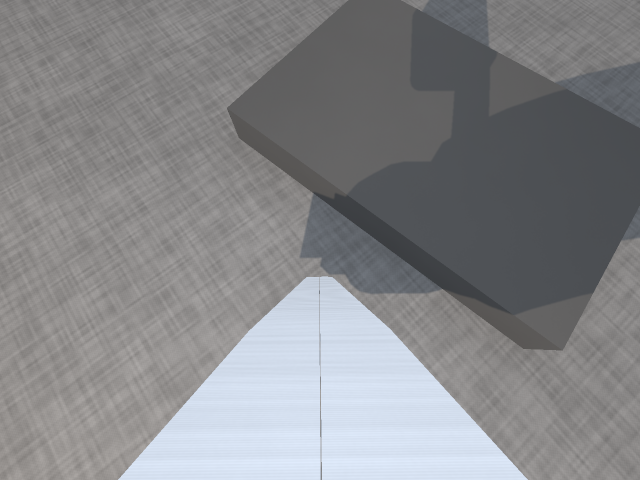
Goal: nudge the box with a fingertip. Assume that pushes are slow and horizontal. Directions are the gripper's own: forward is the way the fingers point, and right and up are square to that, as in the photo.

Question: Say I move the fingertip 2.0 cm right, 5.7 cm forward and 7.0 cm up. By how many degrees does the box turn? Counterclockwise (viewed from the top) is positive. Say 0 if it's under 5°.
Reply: -24
